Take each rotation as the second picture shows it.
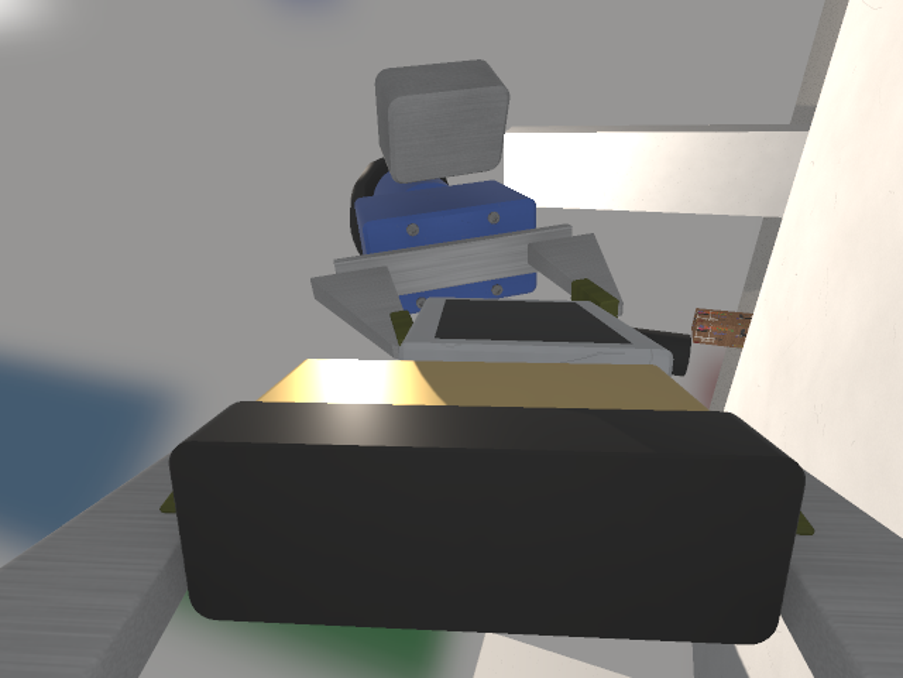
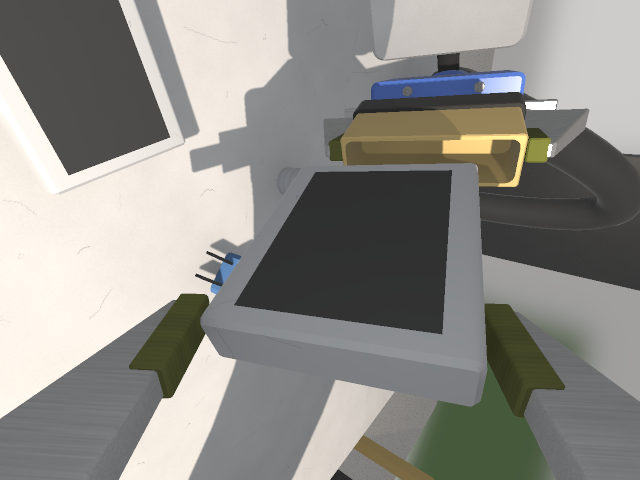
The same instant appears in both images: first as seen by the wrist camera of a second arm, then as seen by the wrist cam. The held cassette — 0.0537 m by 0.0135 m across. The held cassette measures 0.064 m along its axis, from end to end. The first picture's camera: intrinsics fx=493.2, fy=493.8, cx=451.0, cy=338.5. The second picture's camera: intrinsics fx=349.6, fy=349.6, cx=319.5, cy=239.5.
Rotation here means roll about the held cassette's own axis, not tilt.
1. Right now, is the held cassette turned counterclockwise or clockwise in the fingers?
counterclockwise
